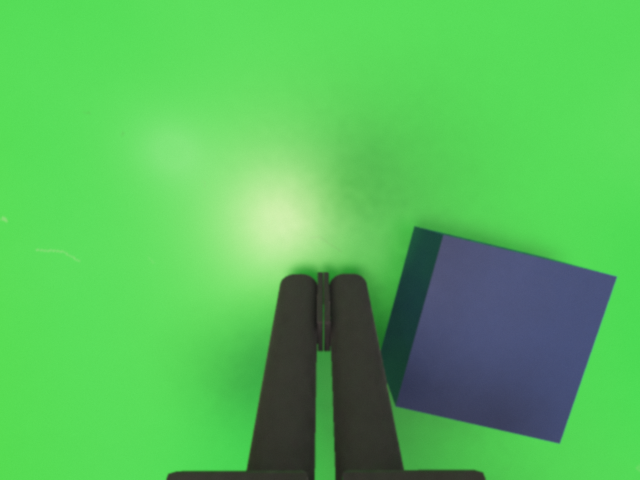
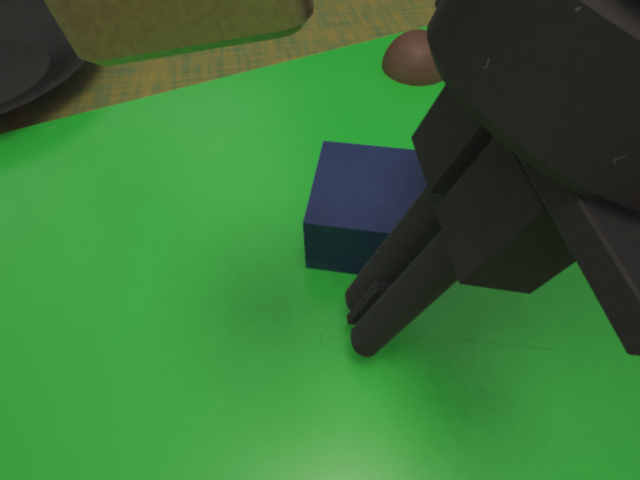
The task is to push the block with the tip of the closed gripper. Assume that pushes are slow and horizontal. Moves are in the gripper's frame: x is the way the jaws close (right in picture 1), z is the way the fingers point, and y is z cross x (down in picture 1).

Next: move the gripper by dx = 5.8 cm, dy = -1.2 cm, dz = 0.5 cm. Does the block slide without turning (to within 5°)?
No.

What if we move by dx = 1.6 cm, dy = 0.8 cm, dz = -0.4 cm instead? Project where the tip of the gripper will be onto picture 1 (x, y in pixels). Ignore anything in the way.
[369, 309]
